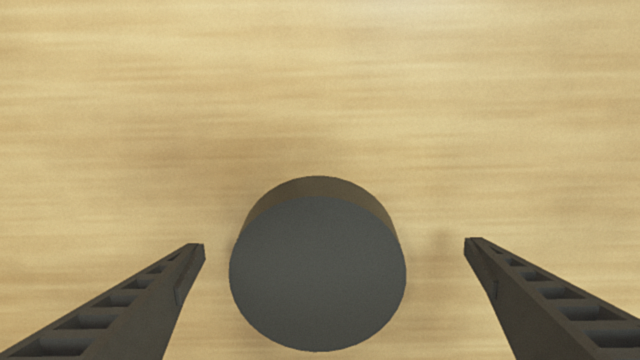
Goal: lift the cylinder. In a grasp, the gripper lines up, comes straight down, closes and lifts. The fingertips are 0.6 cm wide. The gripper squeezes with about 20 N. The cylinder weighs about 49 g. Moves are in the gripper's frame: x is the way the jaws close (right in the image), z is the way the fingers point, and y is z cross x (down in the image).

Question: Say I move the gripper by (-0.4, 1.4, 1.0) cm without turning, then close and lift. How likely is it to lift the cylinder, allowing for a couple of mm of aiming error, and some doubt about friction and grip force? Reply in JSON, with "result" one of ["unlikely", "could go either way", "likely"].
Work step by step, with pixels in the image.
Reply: Open fingertips: (205, 274) and (439, 270)
Their height above the table: 1.3 cm
Way in: clear.
The fingers overlap it by 0.7 cm from their tips.
Width at the pads: 5.7 cm
Once gripped, the pads press on it head-on.
Weight: about 49 g
Center of mass: (317, 263), 0.2 cm horizontally from the middle of where it's gripped
The pads can hold that.
Answer: {"result": "likely"}

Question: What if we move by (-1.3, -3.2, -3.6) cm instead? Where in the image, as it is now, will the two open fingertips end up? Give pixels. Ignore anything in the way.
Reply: (89, 198) and (462, 189)
